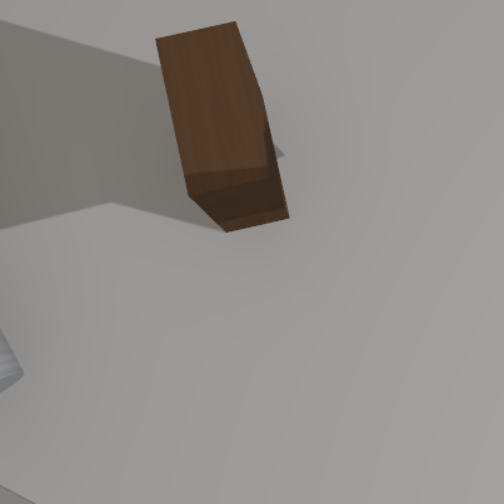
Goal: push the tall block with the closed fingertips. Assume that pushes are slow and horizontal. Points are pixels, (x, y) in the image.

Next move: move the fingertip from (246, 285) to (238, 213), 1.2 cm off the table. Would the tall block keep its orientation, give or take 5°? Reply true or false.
true
